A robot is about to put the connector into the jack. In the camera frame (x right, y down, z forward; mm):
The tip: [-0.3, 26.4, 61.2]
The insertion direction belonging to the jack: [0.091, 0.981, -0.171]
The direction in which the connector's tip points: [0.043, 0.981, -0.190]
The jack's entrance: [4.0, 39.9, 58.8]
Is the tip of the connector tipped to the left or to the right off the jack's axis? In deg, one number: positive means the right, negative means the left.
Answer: -3

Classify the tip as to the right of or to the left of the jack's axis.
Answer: left

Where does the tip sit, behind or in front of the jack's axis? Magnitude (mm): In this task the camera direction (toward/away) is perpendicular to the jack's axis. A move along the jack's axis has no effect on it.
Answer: 0.0 mm

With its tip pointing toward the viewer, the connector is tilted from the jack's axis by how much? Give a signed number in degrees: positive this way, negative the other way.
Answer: 1
